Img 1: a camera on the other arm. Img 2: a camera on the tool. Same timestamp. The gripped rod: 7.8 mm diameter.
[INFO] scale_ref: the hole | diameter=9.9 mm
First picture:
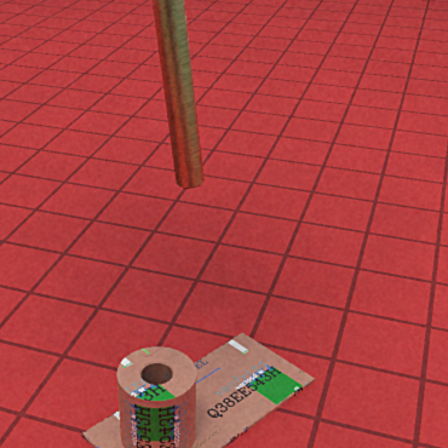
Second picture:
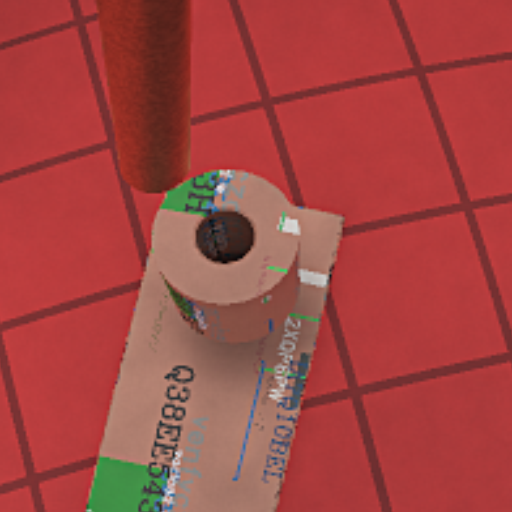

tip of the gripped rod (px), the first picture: (190, 183)
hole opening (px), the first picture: (156, 372)
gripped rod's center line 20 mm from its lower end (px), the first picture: (182, 115)
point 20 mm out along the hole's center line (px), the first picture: (155, 321)
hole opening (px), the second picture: (224, 235)
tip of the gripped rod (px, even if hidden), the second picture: (155, 165)
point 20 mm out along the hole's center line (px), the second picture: (214, 191)
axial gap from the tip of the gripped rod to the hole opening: 0.061 m
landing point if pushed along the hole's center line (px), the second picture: (205, 310)
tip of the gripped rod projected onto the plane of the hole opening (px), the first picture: (189, 352)
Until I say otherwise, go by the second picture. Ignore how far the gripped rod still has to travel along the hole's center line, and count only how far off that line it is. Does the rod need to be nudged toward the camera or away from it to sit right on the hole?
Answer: Away from it
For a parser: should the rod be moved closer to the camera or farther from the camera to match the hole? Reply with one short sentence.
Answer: It should be moved farther from the camera.
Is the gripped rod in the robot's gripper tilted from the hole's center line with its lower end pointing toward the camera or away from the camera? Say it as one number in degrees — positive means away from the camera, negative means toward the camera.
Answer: -1.4
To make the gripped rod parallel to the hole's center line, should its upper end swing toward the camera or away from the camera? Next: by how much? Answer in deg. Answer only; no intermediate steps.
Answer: 1.4° toward
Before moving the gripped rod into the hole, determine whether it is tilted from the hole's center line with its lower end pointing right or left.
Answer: left
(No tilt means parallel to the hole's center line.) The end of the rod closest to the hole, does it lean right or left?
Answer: It leans left.
